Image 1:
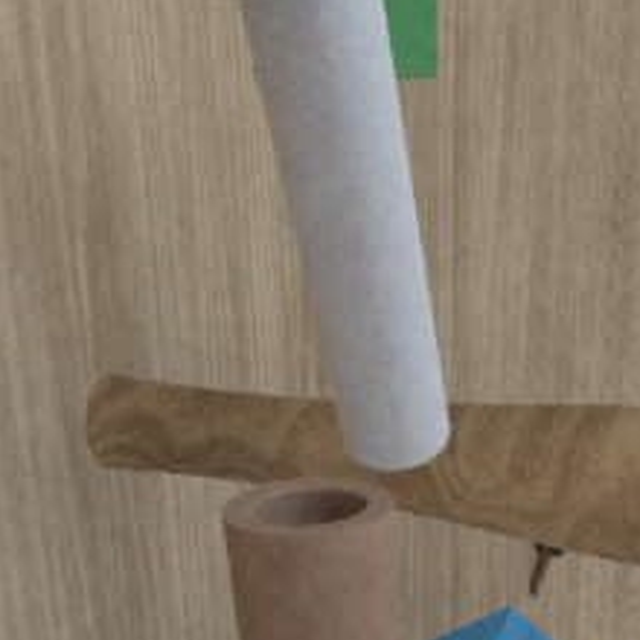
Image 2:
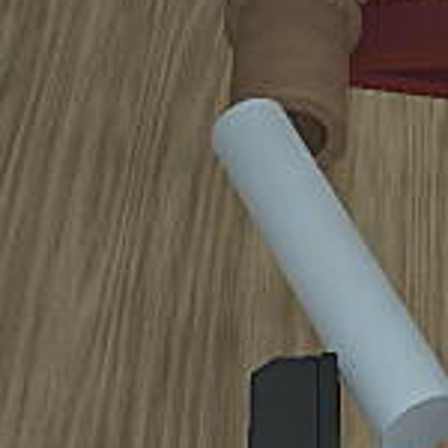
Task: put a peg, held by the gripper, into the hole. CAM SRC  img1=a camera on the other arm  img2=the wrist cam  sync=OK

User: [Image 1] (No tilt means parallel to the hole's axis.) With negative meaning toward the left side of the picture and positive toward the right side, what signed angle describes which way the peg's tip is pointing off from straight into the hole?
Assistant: +6°
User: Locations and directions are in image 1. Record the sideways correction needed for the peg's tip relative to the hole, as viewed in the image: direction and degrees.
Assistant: Left, 6°
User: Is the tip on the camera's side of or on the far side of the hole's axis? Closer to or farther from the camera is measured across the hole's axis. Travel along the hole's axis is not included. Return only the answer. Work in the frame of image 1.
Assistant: Far side
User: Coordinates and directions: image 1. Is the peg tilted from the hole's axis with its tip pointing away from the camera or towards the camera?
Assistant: Away
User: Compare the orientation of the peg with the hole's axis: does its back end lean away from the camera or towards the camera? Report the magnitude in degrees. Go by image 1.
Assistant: 24° towards
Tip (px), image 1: (396, 433)
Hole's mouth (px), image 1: (308, 505)
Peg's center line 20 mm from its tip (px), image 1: (350, 198)
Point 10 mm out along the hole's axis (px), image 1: (295, 375)
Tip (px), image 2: (248, 129)
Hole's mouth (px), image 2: (287, 139)
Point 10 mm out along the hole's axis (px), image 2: (284, 206)
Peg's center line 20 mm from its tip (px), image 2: (324, 259)
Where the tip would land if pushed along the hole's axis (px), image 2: (250, 98)
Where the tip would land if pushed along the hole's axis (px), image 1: (400, 492)
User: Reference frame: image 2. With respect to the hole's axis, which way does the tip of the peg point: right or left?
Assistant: Left
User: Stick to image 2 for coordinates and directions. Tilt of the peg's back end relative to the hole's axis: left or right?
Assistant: Right
